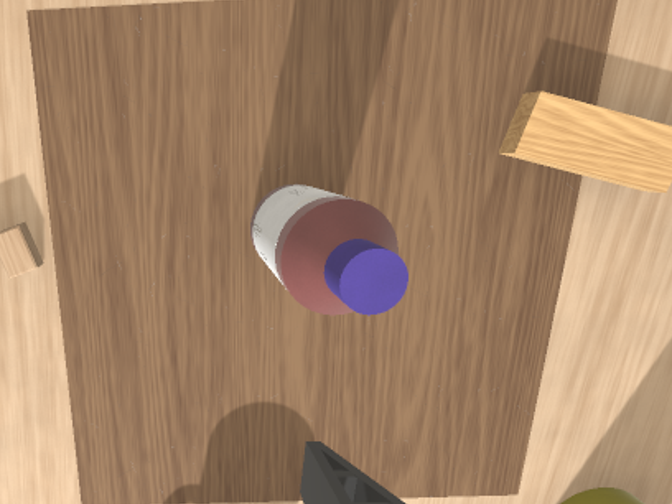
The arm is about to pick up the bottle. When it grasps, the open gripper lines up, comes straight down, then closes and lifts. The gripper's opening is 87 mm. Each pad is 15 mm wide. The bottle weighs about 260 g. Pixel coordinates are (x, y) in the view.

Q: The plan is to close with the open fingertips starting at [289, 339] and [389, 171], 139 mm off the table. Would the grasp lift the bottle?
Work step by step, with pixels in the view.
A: Way in: clear.
The fingers overlap it by 31 mm from their tips.
Width at the pads: 32 mm
Once gripped, the pads press on it about 30° from head-on.
Weight: about 260 g
Center of mass: [315, 243], 8 mm horizontally from the middle of where it's gripped
The pads can hold that.
Answer: Yes
